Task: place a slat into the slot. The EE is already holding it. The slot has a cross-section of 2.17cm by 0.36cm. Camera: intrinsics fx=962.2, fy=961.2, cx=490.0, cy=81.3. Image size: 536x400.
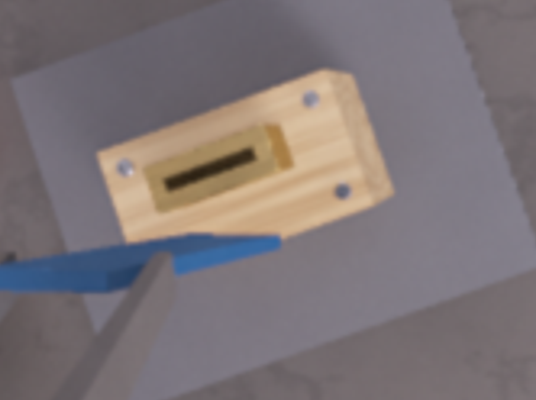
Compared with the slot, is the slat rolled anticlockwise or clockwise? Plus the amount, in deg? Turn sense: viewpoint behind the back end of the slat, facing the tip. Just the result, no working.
clockwise, 19.9 degrees
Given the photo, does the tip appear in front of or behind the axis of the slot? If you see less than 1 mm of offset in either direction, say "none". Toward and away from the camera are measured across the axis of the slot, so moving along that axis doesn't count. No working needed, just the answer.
in front
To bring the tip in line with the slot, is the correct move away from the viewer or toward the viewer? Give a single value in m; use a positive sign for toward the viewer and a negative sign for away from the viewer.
-0.0023
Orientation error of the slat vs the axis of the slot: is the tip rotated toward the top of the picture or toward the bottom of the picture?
down
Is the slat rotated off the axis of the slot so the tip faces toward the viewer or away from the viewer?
toward
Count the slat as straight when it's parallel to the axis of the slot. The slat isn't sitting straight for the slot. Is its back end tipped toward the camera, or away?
Away
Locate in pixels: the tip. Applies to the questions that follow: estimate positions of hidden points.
[234, 240]
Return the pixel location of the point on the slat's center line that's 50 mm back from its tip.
[113, 265]
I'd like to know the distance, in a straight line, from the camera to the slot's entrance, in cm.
22.4 cm
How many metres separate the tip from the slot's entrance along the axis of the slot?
0.0032 m
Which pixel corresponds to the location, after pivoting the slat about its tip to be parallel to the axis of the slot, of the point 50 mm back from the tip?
[139, 280]
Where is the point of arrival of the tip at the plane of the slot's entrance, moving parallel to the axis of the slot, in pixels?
[239, 238]
